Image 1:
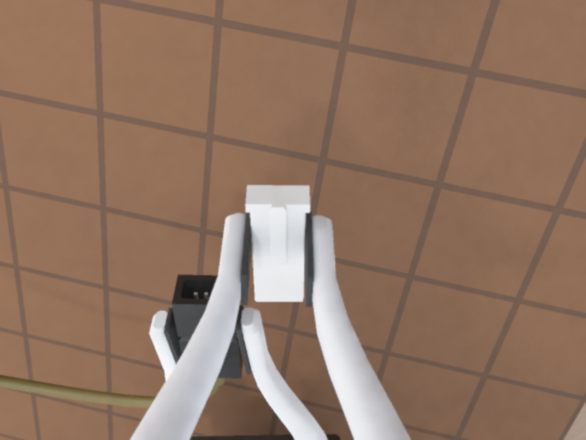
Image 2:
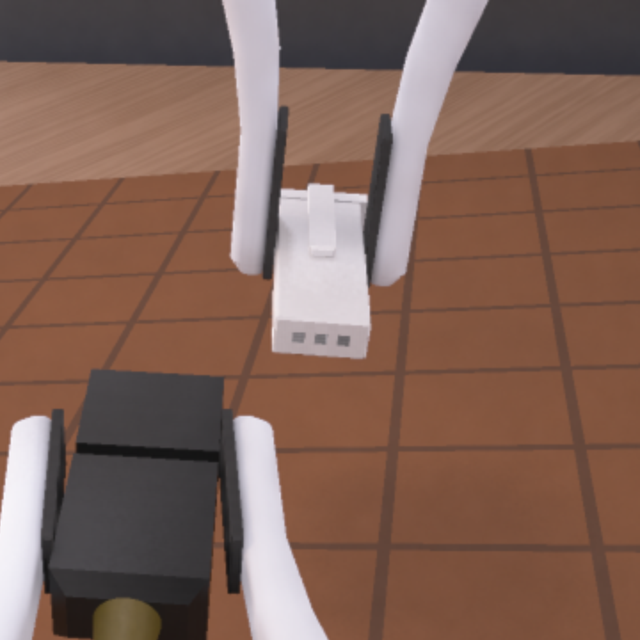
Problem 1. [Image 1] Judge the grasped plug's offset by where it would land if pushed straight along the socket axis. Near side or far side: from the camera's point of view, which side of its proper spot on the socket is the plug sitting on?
Near side

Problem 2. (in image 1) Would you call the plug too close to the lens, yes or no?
Yes

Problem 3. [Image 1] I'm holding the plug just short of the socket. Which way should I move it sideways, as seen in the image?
Left.

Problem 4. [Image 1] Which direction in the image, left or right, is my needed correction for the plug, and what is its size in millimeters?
Left, 16.6 mm

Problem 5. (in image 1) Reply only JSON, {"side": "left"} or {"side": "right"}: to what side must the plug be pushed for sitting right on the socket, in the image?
{"side": "left"}
